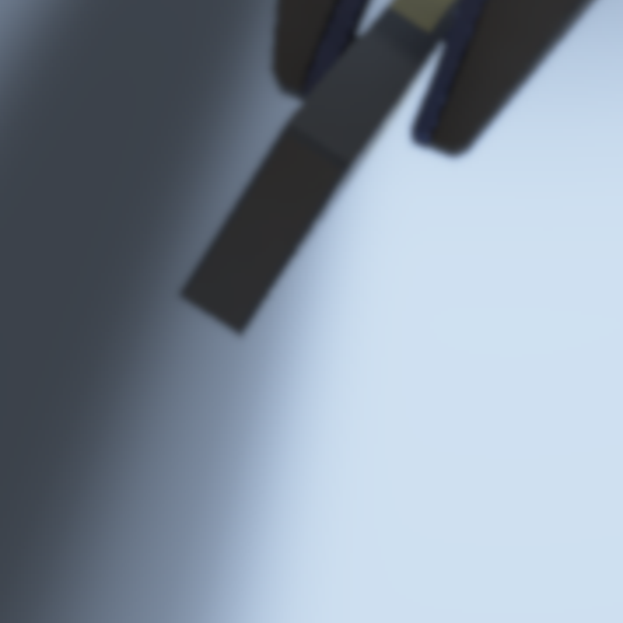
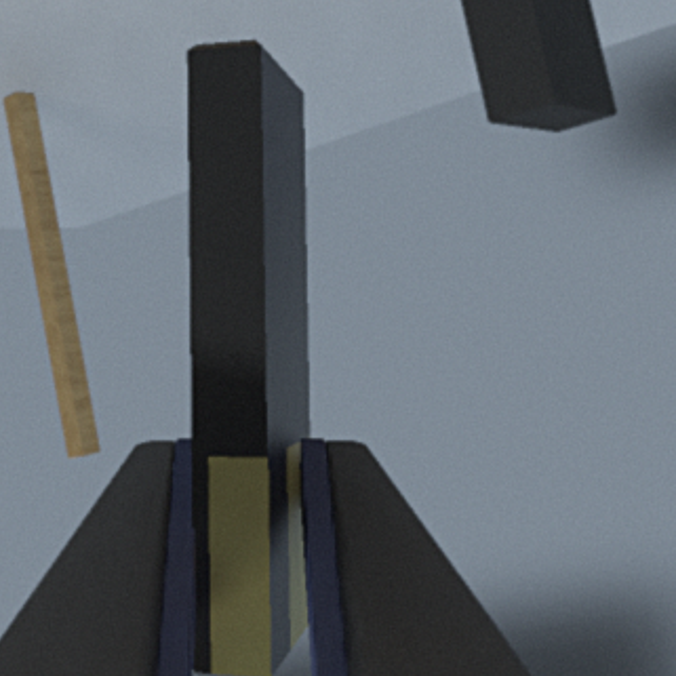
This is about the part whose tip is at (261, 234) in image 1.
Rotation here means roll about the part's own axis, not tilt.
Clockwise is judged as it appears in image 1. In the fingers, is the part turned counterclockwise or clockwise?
clockwise
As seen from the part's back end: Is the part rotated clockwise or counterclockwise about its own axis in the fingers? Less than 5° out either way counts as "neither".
counterclockwise
